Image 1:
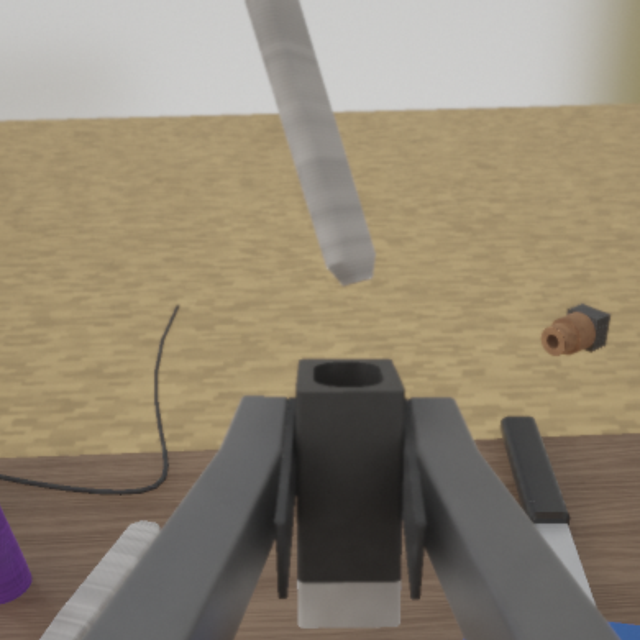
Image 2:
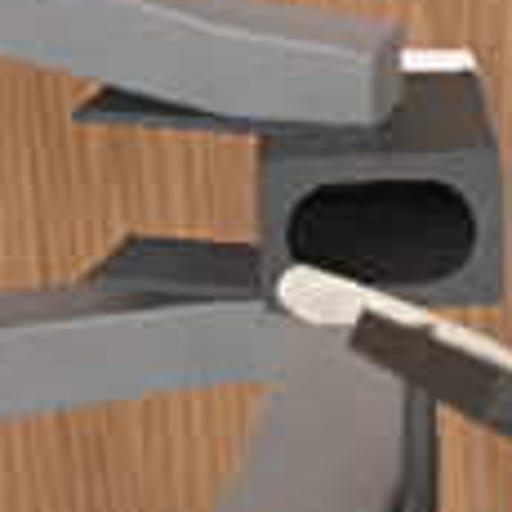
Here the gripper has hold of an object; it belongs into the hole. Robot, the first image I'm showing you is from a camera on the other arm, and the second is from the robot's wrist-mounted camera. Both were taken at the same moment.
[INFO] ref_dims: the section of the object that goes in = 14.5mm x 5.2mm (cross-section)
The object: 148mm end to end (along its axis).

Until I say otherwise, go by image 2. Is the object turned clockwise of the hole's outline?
Yes.

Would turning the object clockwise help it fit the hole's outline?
No.

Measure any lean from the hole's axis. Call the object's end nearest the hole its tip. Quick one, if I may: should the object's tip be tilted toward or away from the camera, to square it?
Toward

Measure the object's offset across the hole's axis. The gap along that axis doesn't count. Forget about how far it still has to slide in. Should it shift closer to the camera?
Yes

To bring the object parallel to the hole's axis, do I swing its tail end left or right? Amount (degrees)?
Left, 8 deg

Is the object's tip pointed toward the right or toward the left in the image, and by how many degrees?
Toward the left, 8°

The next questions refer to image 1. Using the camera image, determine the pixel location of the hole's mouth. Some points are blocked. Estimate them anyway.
[347, 373]

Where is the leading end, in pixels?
[358, 282]

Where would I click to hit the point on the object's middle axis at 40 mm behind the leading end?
[289, 57]

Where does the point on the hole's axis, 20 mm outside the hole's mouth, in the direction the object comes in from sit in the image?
[348, 267]

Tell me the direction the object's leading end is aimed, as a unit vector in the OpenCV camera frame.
[0.30, 0.95, 0.11]

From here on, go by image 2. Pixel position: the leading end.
[337, 304]

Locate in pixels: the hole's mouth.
[381, 233]

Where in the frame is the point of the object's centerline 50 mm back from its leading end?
[416, 341]

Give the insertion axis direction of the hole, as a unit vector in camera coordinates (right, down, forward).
[-0.08, -0.37, 0.92]

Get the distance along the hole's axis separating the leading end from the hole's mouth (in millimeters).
18 mm

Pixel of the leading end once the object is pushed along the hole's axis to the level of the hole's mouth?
[336, 248]

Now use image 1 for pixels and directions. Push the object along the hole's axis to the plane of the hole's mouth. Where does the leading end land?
[357, 380]
